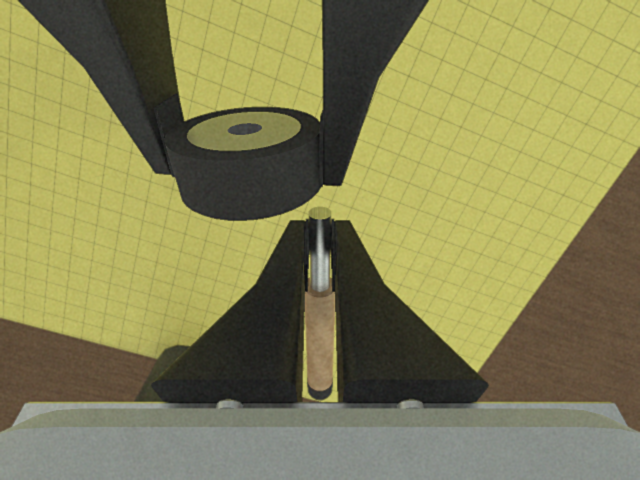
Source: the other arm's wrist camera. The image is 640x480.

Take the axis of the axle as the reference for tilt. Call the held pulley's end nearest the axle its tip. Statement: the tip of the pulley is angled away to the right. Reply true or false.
true

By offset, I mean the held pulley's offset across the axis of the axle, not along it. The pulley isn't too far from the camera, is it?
Yes, it is.

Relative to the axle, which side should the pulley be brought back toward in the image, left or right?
Right

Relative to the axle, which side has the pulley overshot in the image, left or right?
Left
